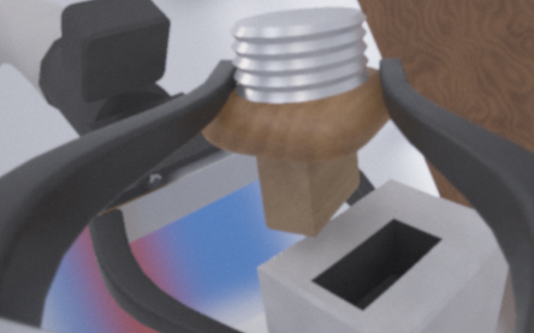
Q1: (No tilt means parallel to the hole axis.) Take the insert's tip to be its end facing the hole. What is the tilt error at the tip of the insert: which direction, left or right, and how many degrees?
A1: Right, 2.6°

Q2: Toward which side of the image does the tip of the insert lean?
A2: Right

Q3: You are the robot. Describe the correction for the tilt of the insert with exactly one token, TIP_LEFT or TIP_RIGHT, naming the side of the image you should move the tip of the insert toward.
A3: TIP_LEFT

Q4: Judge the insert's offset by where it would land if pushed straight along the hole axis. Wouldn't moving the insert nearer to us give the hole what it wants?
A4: Yes

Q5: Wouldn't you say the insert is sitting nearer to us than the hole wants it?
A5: No

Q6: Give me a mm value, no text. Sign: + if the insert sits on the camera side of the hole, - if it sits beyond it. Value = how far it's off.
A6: -15.1

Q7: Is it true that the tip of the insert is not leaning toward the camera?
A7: No

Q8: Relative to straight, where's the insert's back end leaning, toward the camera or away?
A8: It's leaning away from the camera.

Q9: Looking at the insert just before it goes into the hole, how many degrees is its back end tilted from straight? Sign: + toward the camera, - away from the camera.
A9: -7.2°

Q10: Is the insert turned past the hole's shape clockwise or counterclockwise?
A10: counterclockwise

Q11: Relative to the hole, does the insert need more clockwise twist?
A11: Yes.

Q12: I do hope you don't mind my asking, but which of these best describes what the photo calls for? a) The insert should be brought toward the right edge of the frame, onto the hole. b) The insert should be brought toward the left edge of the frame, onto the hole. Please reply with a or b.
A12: a

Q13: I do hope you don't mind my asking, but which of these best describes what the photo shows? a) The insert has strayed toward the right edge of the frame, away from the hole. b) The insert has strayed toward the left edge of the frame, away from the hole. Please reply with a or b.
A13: b

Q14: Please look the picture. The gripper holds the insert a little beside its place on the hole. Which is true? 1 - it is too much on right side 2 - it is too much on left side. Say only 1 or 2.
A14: 2

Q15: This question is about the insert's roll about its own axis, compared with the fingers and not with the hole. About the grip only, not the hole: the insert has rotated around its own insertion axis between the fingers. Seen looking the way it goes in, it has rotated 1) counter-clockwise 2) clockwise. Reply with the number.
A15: 2

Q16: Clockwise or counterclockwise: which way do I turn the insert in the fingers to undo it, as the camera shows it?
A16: counterclockwise

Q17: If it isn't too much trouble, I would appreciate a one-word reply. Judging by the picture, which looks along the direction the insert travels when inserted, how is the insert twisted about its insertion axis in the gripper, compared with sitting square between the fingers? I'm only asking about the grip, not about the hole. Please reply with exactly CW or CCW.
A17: CW
